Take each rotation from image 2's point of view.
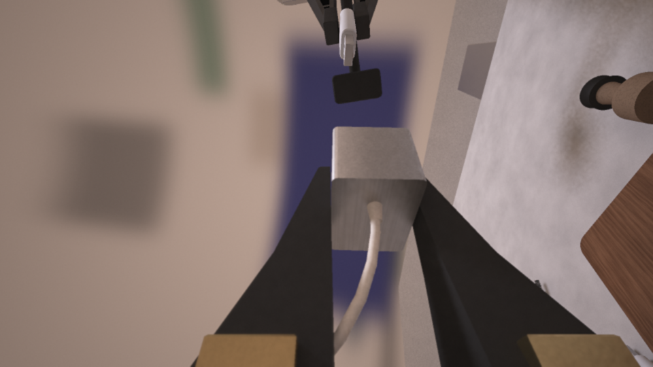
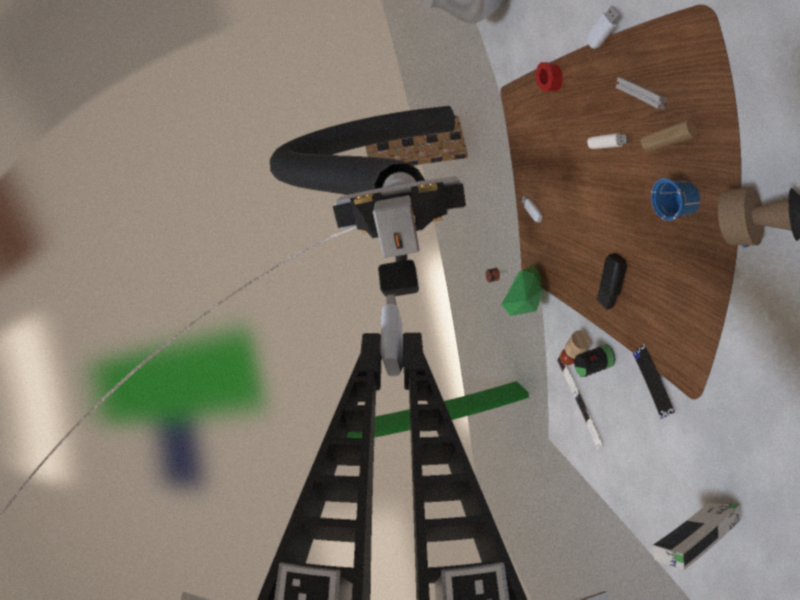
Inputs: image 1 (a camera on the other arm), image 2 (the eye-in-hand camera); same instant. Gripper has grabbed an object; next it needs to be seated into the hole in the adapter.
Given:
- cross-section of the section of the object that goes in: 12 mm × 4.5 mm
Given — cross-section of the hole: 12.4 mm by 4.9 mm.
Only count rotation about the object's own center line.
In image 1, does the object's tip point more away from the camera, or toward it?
toward

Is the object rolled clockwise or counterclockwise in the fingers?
counterclockwise
